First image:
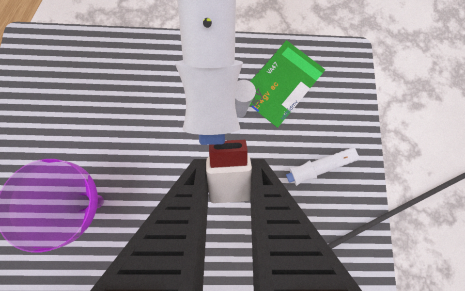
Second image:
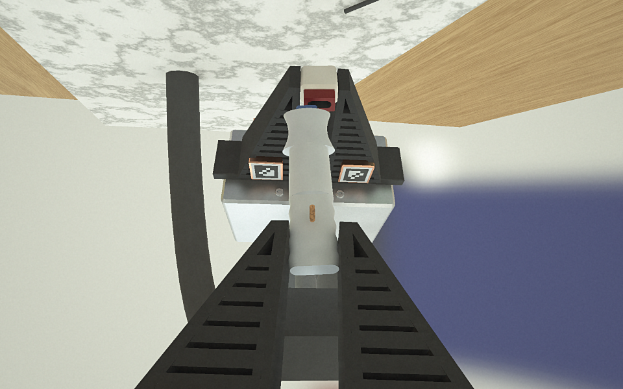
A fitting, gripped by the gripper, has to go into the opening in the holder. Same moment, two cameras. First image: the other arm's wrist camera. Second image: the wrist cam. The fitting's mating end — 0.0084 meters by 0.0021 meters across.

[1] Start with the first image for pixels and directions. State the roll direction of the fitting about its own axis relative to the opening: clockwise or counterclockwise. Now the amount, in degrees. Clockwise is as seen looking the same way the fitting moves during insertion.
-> 0°
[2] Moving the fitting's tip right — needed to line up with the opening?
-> yes
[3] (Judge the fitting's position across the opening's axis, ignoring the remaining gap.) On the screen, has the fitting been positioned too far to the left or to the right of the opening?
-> It has been positioned too far to the left.
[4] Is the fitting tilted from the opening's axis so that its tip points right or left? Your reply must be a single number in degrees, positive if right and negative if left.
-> -2
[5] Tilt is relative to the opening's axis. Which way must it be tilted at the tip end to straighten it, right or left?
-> right
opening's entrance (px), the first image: [227, 146]
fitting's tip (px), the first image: [212, 142]
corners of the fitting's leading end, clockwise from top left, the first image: [200, 141], [224, 140], [224, 144], [199, 144]
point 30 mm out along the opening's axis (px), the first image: [224, 55]
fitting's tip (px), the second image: [306, 107]
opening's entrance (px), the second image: [319, 104]
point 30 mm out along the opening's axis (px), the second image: [320, 154]
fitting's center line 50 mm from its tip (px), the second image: [311, 203]
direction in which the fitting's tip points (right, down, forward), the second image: [-0.04, -0.74, 0.67]
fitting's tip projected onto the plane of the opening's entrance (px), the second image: [306, 104]
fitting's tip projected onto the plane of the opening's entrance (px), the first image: [212, 146]
